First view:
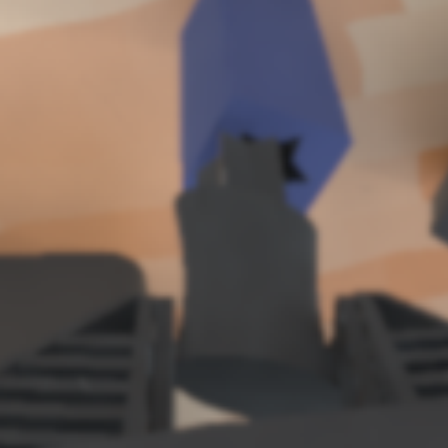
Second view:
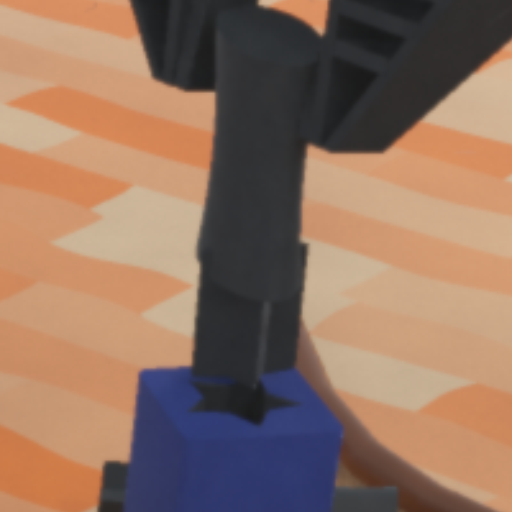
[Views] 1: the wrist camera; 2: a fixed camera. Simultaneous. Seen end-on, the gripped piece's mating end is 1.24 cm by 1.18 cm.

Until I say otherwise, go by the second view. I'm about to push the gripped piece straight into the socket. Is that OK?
Not yet. Move the gripped piece 0.7 mm to the right and 4.3 mm toward the viewer. Then guide it straight in.

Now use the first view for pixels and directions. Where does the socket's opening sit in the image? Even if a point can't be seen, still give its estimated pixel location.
(266, 166)

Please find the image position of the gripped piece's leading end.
(243, 162)

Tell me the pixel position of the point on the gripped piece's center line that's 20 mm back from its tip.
(250, 264)

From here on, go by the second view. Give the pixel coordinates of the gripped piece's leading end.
(237, 366)

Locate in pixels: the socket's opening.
(239, 399)

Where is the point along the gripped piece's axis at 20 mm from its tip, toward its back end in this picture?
(253, 201)

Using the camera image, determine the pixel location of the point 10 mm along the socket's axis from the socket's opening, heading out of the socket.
(249, 318)

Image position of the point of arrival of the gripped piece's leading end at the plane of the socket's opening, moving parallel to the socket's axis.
(235, 383)

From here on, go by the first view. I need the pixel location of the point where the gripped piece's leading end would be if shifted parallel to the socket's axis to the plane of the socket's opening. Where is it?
(242, 152)

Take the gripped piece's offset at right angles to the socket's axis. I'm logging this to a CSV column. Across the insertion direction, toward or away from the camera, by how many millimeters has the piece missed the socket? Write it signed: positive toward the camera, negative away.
3.0

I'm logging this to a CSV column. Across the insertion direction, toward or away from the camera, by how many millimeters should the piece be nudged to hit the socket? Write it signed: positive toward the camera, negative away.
-3.0
